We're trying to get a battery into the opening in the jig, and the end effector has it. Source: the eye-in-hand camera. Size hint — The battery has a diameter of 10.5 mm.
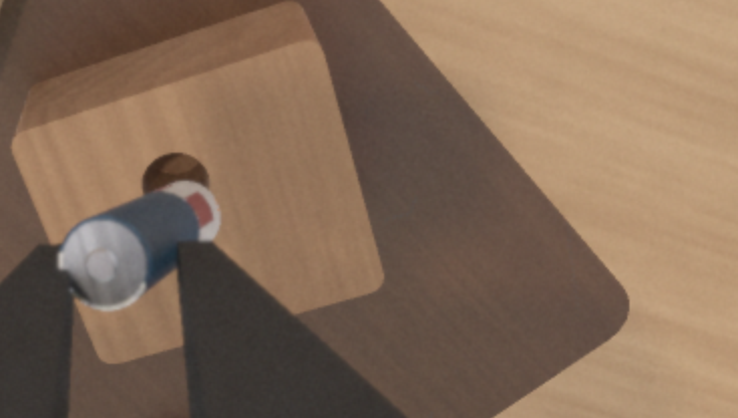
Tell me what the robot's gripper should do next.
Tilt the battery's rear end 12° to the right and 19° further from the camera, pivoting on its tip. Shift the battery 1.4 mm to the left and 9.0 mm further from the camera. Then push it straight in.

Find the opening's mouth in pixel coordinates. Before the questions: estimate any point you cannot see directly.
(175, 184)

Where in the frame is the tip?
(185, 216)

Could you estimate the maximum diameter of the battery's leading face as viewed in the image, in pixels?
69

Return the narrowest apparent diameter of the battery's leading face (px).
66

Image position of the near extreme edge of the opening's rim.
(174, 152)

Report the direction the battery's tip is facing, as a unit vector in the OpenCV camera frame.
[0.25, -0.16, 0.96]

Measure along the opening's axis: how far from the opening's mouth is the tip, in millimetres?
32.9 mm

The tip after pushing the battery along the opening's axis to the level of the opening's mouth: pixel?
(181, 136)

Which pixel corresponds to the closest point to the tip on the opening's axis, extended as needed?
(178, 270)
